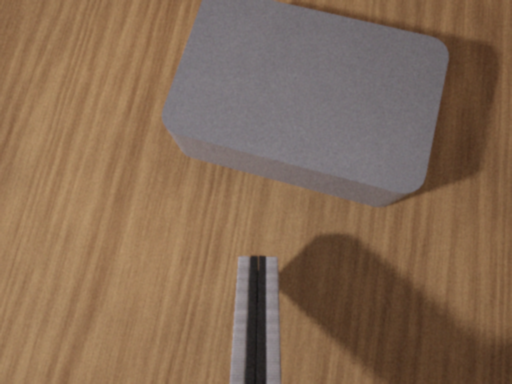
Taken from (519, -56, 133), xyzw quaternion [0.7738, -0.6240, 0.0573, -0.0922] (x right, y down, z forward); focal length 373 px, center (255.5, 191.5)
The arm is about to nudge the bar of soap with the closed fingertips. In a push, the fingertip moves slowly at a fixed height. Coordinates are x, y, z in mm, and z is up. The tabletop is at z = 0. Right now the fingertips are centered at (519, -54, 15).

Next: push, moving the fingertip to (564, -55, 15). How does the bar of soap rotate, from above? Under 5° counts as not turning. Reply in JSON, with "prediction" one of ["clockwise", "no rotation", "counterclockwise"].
{"prediction": "no rotation"}
